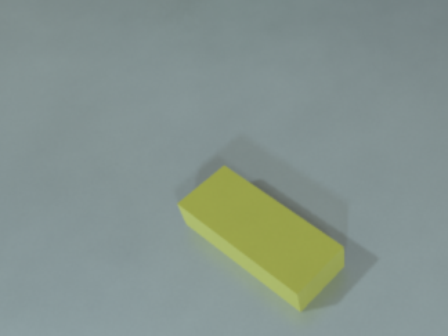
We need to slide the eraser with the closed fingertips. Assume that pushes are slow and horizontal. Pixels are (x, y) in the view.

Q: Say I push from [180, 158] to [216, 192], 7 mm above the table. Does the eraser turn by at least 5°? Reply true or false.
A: false
